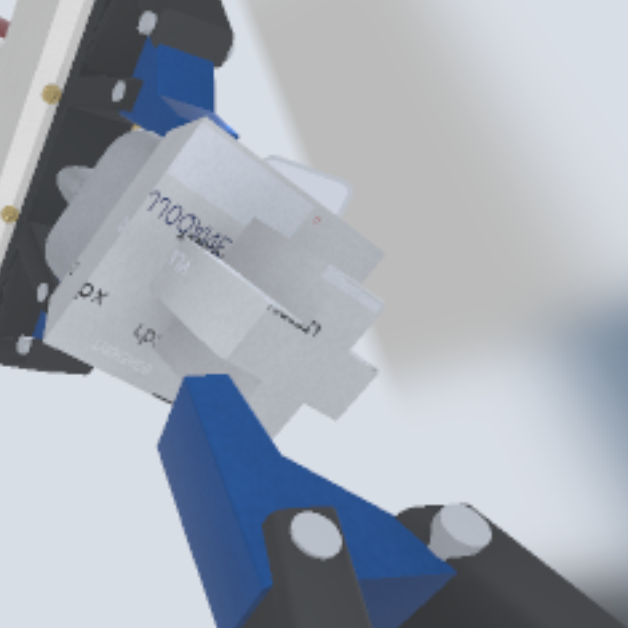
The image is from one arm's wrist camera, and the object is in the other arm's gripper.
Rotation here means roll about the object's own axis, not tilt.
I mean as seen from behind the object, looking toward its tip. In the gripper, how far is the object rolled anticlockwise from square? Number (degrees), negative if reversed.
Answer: 15.8
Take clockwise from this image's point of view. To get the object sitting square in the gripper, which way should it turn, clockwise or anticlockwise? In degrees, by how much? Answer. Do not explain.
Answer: Anticlockwise, 15.8°
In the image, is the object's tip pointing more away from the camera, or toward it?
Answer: Toward
